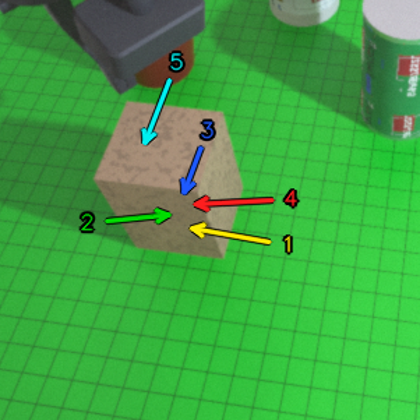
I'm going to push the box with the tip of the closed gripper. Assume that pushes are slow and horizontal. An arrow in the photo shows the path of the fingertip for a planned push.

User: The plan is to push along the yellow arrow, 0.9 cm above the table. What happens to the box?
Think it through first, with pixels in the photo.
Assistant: The push goes from (269, 241) to (192, 228).
In the photo, it goes mostly left.
The center of mass is at (177, 183). Projected to the push's height, it's at (189, 210).
The push's line passes below the center of mass.
Pushing left, below the center of mass, turns it clockwise.
Answer: It slides, and turns clockwise by about 40° (seen from above).
